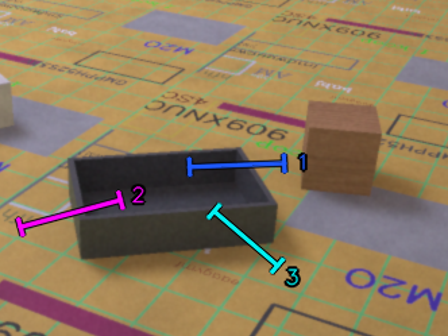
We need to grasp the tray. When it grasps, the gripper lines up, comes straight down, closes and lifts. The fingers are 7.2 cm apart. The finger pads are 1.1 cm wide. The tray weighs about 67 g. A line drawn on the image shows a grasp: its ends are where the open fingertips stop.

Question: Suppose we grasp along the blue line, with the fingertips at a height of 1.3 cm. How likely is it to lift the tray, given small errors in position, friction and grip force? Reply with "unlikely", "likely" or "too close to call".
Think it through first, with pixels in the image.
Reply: Open fingertips: (189, 166) and (284, 163)
Way in: a finger hits the tray at (190, 150).
Answer: unlikely
